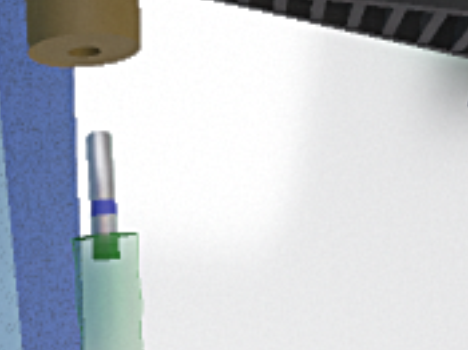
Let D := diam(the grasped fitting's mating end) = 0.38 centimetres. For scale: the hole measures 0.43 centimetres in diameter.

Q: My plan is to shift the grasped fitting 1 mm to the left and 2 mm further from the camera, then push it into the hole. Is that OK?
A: Yes. It's already straight, so go ahead.
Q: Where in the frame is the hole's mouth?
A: [84, 52]
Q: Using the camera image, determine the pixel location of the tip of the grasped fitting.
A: [98, 132]
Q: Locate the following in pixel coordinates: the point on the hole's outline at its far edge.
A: [84, 57]
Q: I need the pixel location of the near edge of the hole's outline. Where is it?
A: [84, 46]
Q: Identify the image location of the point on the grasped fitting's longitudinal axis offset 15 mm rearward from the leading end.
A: [106, 254]
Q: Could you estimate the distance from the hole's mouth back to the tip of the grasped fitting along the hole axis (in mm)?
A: 10
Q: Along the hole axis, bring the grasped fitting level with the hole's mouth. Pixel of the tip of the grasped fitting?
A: [95, 47]
